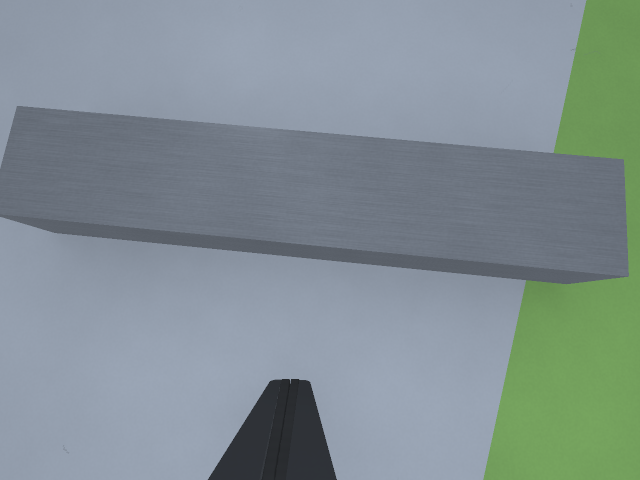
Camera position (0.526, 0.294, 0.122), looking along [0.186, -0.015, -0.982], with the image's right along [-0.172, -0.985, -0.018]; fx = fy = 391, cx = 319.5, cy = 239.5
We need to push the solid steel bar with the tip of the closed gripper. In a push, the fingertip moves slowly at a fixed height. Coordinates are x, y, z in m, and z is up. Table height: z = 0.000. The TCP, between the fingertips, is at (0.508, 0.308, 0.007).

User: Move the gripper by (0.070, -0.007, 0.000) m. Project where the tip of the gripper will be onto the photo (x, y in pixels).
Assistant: (276, 151)

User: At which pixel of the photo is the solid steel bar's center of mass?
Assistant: (307, 200)

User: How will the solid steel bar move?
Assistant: It slides, and turns clockwise by about 20° (seen from above).
